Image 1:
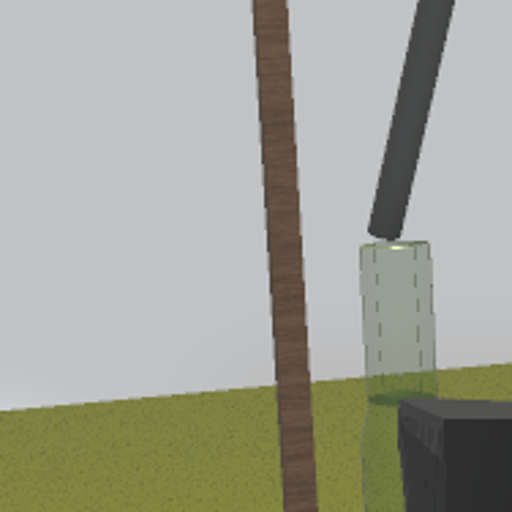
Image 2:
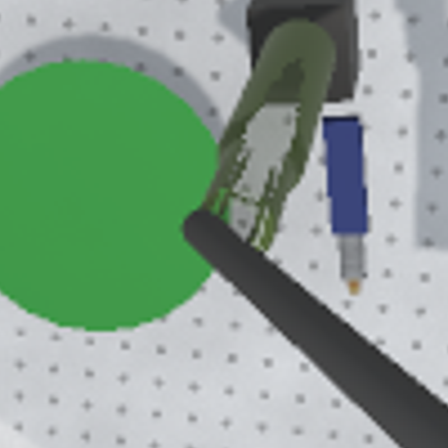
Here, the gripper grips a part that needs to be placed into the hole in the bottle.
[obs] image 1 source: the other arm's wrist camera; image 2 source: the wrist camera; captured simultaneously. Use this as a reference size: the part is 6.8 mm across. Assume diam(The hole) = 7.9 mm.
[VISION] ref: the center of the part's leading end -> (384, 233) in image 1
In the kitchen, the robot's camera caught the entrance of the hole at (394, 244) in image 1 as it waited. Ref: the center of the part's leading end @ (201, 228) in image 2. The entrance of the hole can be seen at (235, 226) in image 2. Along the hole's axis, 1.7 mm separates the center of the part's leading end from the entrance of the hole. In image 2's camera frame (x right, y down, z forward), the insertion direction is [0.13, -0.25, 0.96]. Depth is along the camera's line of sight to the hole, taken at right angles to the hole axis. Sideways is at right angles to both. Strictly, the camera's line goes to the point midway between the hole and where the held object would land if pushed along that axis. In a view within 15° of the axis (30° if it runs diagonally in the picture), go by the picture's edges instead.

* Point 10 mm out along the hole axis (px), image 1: (391, 193)
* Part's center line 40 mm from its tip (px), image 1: (427, 39)
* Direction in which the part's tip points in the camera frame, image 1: [-0.14, 0.90, 0.42]
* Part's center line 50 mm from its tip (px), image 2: (275, 294)
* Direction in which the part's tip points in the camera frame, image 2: [-0.22, -0.11, 0.97]
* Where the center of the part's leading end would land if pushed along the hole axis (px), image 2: (202, 224)
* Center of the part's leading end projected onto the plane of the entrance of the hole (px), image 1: (384, 242)
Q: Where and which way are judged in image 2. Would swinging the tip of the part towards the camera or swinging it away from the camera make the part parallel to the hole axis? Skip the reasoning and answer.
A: Towards
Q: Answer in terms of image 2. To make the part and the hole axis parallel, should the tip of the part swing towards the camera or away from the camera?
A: Towards
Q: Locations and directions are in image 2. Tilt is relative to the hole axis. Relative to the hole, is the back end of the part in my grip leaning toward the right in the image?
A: Yes
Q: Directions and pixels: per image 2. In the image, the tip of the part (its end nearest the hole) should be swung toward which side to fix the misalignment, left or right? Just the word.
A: right
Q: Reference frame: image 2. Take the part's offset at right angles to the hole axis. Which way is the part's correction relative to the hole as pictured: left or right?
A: Right
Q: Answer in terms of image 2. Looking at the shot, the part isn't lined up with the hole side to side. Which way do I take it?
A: Right
